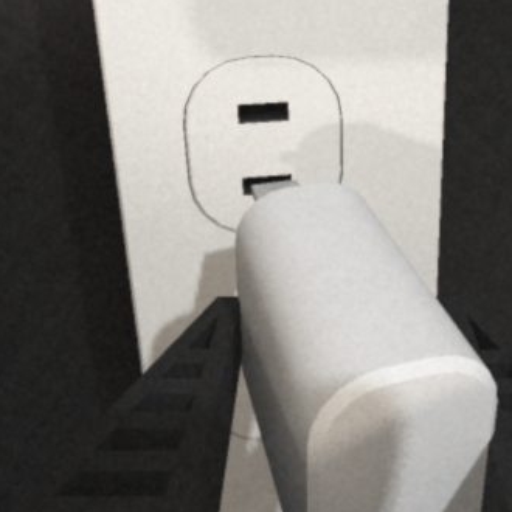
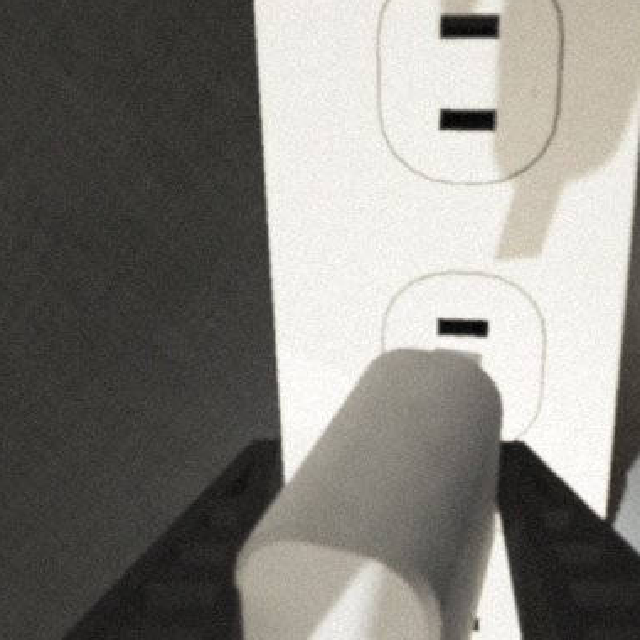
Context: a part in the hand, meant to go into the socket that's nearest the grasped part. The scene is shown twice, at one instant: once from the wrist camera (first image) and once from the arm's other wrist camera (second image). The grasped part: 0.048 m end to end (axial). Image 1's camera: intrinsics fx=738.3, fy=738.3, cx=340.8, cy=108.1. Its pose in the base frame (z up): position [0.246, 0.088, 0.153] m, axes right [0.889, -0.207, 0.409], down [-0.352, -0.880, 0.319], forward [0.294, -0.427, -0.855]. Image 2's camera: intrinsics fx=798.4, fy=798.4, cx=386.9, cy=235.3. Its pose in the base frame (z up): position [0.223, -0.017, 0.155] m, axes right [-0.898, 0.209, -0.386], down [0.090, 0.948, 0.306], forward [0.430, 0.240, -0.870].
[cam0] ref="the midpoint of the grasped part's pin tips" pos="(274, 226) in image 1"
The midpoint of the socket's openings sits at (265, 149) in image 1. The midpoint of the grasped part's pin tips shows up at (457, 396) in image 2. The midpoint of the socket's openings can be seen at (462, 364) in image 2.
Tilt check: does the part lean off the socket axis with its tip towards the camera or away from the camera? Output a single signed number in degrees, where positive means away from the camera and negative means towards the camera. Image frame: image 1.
-2

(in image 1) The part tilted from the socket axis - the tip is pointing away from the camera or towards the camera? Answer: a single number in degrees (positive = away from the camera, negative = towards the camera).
-2

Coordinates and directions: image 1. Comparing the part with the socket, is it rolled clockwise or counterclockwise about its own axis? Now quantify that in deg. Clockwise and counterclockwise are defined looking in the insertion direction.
1° clockwise

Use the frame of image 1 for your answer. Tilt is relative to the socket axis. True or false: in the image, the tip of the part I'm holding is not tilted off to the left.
False

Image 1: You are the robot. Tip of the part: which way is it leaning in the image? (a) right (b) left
b

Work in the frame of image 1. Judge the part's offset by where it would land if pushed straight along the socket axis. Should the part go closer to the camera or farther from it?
Closer

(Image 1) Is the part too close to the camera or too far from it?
Too far
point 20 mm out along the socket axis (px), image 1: (272, 208)
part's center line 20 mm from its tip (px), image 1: (312, 309)
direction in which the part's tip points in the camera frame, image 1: [-0.31, -0.35, 0.88]
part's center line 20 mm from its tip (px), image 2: (420, 482)
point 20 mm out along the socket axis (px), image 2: (457, 437)
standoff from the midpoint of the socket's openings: 17.1 mm
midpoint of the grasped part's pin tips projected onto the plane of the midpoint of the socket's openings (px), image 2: (461, 339)
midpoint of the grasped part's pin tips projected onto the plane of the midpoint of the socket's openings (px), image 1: (268, 174)

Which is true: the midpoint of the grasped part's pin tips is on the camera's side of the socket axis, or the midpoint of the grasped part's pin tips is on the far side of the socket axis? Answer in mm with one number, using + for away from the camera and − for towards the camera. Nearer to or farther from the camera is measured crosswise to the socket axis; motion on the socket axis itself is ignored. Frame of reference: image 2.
-4.4

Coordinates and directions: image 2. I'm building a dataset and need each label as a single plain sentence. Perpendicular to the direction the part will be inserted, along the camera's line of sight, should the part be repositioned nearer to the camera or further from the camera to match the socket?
It should be repositioned further from the camera.
